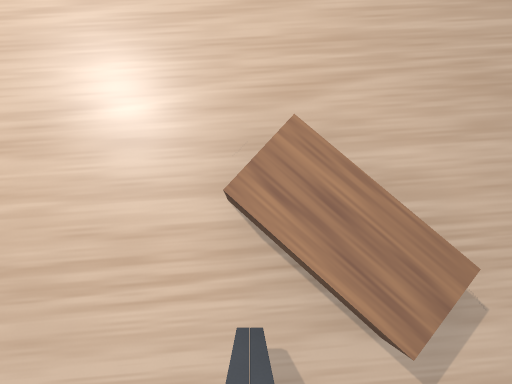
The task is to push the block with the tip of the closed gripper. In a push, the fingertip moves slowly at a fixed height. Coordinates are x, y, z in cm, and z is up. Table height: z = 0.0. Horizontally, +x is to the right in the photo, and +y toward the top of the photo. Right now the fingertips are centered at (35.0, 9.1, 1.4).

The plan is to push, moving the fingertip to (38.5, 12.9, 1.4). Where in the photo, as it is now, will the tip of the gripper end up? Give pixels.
(330, 243)

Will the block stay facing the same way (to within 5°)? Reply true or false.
true
